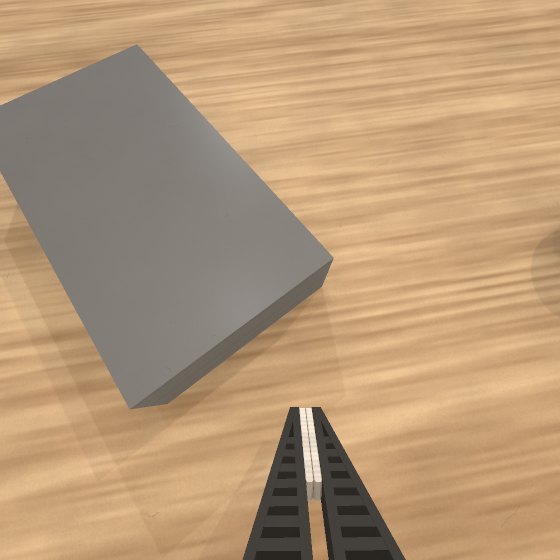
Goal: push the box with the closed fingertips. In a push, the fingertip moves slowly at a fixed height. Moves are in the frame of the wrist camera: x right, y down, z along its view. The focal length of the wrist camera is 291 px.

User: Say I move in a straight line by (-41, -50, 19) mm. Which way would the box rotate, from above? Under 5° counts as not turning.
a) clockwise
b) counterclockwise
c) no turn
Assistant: c
